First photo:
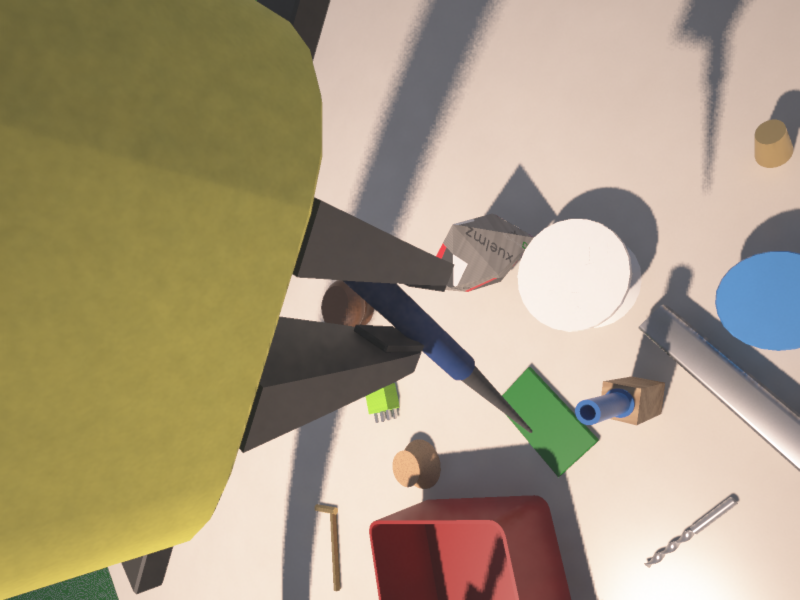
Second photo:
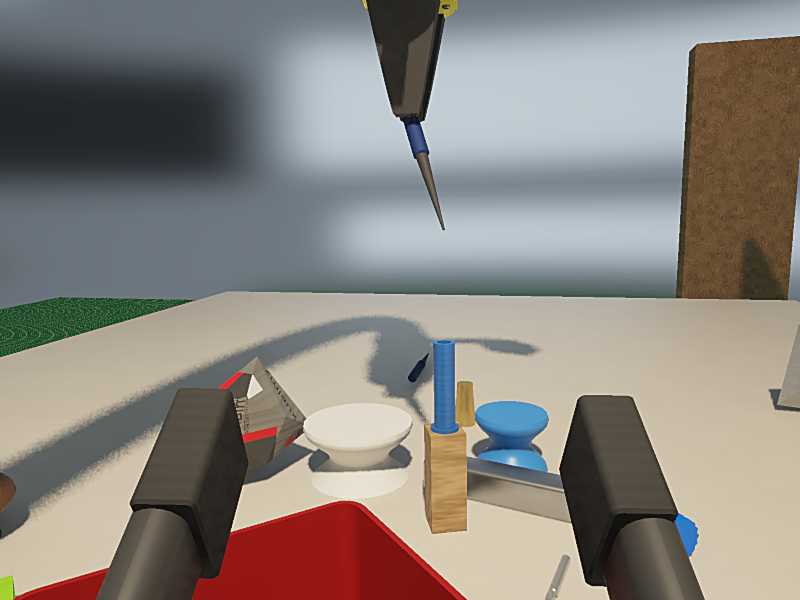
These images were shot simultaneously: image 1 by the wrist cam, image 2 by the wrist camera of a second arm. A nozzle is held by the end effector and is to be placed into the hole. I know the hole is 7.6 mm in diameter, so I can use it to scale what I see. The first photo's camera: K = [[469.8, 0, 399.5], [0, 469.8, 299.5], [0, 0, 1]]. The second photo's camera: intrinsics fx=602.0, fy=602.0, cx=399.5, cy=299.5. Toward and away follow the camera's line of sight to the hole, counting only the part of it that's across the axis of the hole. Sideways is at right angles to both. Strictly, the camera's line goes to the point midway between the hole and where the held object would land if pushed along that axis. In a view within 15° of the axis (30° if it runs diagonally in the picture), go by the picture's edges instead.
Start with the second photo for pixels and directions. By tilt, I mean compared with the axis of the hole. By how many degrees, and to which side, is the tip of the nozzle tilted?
15° to the right

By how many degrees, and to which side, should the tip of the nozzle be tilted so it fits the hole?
15° to the left

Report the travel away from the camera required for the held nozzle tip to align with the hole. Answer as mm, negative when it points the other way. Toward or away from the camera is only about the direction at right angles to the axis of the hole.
0

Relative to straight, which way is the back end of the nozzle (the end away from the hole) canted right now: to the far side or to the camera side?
Far side

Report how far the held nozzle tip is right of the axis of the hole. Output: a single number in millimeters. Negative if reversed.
0

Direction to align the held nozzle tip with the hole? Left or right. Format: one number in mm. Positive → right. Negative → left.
0

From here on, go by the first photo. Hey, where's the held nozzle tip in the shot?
[530, 431]

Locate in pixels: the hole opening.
[587, 412]

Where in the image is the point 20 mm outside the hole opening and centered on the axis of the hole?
[571, 417]

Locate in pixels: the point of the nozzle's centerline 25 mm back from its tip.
[498, 401]

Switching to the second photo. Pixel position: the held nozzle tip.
[443, 230]

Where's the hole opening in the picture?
[444, 342]

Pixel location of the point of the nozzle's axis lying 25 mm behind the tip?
[431, 190]

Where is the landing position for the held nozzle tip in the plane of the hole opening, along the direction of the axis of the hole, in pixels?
[444, 342]

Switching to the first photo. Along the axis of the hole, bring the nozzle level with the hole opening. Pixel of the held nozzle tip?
[588, 413]

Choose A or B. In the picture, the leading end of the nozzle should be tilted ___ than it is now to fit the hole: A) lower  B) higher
B
